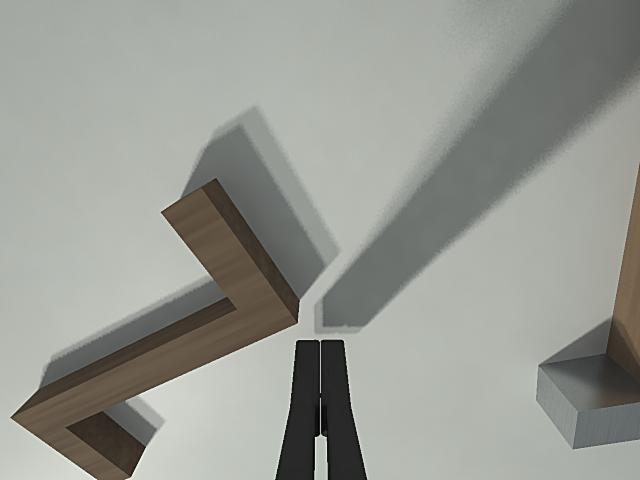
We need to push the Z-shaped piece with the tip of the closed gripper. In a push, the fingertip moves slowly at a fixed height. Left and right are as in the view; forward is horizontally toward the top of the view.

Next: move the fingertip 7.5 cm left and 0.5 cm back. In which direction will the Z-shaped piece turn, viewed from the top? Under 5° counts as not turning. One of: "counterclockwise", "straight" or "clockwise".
counterclockwise

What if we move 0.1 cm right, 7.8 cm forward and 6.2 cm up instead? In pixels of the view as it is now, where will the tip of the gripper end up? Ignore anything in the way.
[327, 278]

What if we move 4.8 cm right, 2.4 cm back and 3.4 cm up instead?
[441, 461]
